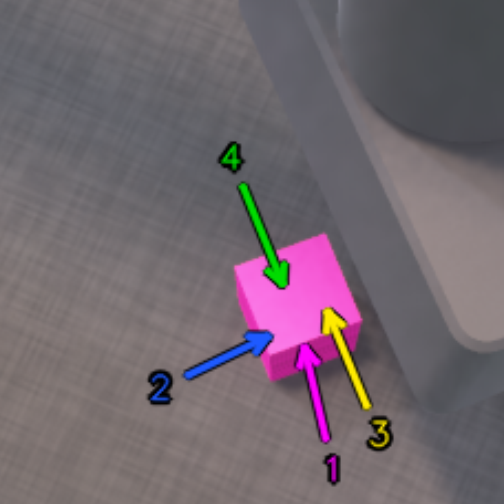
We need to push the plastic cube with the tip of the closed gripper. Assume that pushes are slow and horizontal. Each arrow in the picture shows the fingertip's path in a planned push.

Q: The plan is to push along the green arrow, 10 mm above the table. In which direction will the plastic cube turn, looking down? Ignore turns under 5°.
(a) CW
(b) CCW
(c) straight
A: c
